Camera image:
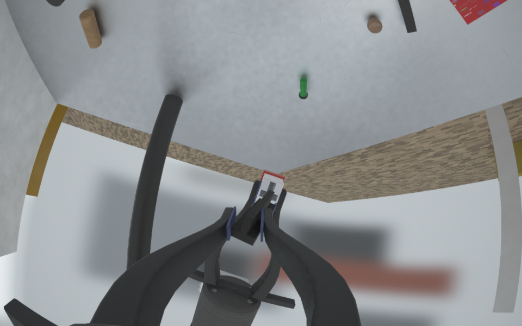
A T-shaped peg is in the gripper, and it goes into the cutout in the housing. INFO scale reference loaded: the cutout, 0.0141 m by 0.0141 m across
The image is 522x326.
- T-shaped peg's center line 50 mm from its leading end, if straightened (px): (267, 226)
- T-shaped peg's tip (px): (269, 198)
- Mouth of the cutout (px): (270, 190)
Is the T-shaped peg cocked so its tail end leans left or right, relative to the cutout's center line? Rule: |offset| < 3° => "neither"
Left
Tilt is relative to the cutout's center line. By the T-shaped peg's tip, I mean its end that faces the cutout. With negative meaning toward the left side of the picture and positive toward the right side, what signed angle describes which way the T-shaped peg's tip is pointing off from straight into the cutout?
+10°
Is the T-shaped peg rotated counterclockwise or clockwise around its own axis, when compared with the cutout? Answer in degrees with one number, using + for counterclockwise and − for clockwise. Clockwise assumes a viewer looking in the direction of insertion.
-2
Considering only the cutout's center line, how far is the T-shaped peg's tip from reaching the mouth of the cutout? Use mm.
Unclear from nearly end-on: probably 4 to 24 mm. A side view would help.
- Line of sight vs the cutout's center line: 15°
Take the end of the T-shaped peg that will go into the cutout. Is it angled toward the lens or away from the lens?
Away from the lens
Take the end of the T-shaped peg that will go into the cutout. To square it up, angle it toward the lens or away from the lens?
Toward the lens
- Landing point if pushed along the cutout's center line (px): (269, 194)
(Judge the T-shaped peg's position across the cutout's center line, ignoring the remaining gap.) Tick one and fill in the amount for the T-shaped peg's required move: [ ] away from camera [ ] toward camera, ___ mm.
Toward camera, 3 mm
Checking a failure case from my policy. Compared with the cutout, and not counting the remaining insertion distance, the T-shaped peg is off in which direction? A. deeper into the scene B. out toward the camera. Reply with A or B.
A
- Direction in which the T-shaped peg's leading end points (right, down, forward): [0.22, -0.09, 0.97]
